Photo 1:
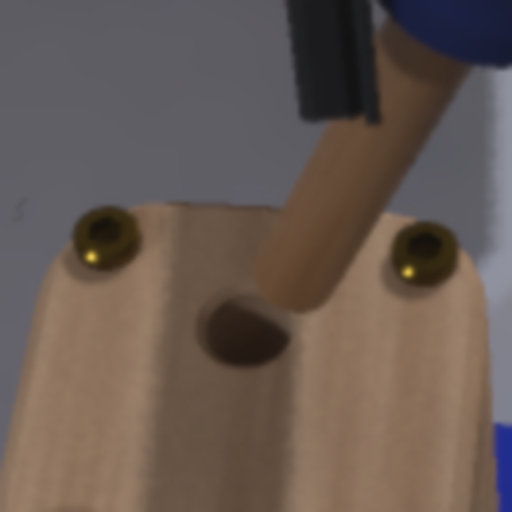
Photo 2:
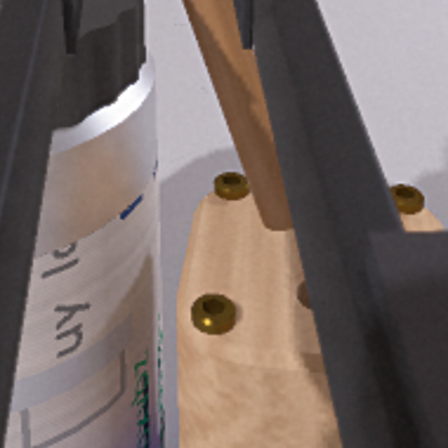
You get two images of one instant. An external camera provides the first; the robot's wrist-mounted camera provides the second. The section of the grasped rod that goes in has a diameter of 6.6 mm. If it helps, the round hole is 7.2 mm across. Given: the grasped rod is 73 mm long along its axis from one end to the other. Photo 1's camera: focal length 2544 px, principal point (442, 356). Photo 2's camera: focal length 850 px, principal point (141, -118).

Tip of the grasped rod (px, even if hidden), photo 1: (293, 277)
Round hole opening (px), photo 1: (248, 325)
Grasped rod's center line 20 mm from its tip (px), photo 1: (360, 162)
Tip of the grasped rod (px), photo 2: (288, 220)
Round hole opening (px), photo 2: (323, 290)
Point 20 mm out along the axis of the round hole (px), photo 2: (326, 152)
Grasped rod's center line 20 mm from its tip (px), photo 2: (236, 78)
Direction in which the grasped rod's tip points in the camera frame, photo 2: [0.34, 0.94, 0.02]
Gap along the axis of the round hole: 9 mm
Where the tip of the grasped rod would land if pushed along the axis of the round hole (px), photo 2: (287, 281)
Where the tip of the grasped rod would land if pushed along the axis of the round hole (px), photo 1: (304, 340)
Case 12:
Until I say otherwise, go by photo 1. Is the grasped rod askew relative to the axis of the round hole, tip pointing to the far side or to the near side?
Far side
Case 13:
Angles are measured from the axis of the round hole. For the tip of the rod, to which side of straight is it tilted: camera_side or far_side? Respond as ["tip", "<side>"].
["tip", "far_side"]
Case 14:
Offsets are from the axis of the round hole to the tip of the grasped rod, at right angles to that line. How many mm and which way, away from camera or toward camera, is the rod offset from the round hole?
2 mm toward the camera.
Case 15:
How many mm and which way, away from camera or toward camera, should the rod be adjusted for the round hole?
2 mm away from the camera.
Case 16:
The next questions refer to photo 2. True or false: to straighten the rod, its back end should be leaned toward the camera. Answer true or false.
true
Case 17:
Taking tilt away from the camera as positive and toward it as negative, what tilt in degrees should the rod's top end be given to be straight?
-7°
